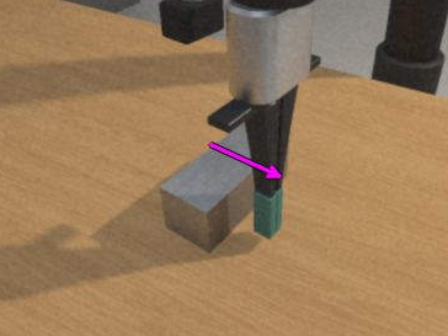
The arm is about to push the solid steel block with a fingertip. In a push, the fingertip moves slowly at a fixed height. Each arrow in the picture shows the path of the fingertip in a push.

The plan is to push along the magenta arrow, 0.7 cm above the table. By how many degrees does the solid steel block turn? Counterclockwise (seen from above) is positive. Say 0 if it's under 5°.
-41
